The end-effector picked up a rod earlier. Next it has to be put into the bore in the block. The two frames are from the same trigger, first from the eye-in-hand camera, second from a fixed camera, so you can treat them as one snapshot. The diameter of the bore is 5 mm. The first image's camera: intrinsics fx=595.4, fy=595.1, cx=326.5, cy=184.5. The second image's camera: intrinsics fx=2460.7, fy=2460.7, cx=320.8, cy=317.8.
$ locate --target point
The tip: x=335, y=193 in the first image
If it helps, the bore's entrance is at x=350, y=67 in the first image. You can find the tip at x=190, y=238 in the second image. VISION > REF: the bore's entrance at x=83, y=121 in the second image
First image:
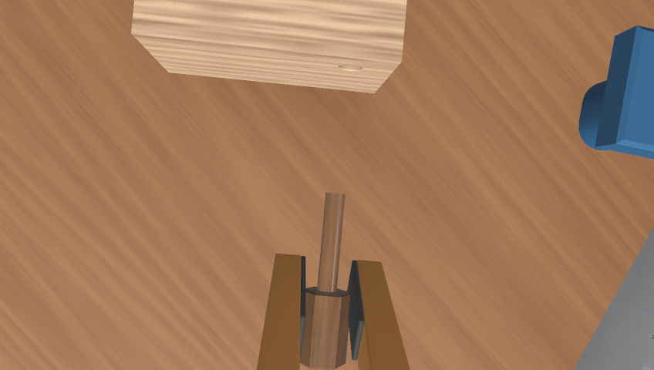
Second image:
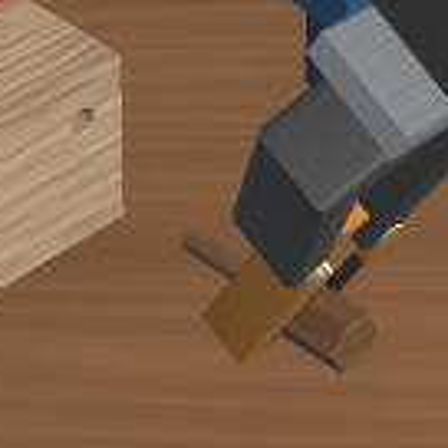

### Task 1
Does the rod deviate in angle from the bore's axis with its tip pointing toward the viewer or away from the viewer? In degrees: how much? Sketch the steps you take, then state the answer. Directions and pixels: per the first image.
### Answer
Tip at x=335, y=193
30 mm back along its center line: x=323, y=326
If it were straight, that would be at x=323, y=326
The difference has a component of 0.0 px toward the viewer
At about 0.95 px/mm, that's 0.0 / 0.95 = 0.0 mm
Its back end leans asin(0.0 / 30) = 0° that way
=> 0°
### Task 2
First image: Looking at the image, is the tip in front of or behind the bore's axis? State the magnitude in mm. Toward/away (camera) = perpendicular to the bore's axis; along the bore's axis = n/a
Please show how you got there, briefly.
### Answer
The first image: tip at x=335, y=193, bore at x=350, y=67
The second image: tip at x=190, y=238, bore at x=83, y=121
Let g be the gap along the axis, d the offset away from the first image's camera, and s the offset to the right in the first image
s ≈ -0.8 mm
In the first image it looks 27.9 mm out along the axis: 0.98 g + 0.22 d = 27.9
In the second image it looks 7.3 mm across the axis (down is positive): 0.61 d - 0.79 s = 7.3
Solving: g = 26.0 mm, d = 10.9 mm
=> 10.9 mm behind
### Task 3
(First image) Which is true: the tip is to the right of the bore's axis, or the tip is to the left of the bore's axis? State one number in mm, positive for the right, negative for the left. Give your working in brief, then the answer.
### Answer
Tip at x=335, y=193, bore at x=350, y=67
Gap along the axis ≈ 26.2 mm
Pushed straight in, it lands at x=345, y=78
Its miss has a component of 3.7 px to the left
Scale that way ≈ 4.6 px/mm
Offset = 3.7 / 4.6 = 0.8 mm
=> -0.8
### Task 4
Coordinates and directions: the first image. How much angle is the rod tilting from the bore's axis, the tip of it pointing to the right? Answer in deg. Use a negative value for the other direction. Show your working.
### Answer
Tip at x=335, y=193
30 mm back along its center line: x=323, y=326
If it were straight, that would be at x=323, y=326
The difference has a component of 0.1 px to the left
At about 4.45 px/mm, that's 0.1 / 4.45 = 0.0 mm
Its back end leans asin(0.0 / 30) = 0° that way
=> 0
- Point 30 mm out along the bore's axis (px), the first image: x=337, y=211
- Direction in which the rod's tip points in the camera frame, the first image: [0.09, -1.00, 0.02]
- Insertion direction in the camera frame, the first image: [0.09, -1.00, 0.02]
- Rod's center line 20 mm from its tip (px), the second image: x=275, y=292
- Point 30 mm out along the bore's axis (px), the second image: x=206, y=198
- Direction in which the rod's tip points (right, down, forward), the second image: [-0.73, -0.47, 0.50]
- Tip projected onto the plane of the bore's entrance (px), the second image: x=85, y=172
